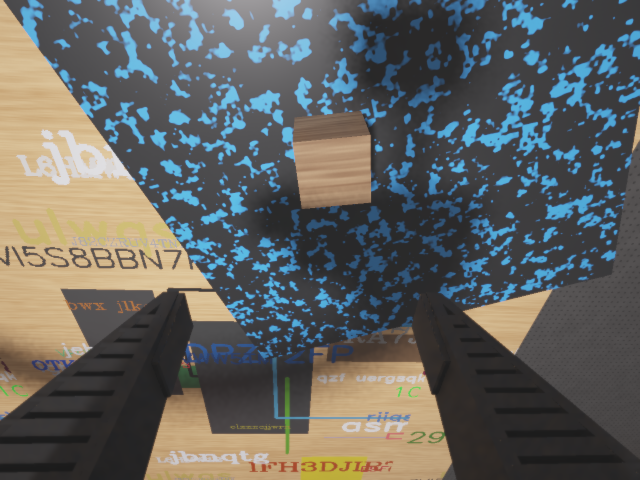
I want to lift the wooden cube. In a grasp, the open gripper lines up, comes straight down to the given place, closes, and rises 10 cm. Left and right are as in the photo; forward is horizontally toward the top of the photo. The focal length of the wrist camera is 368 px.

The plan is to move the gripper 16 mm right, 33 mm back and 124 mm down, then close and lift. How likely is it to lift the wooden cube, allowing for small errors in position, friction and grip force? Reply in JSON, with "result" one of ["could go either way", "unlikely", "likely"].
{"result": "unlikely"}
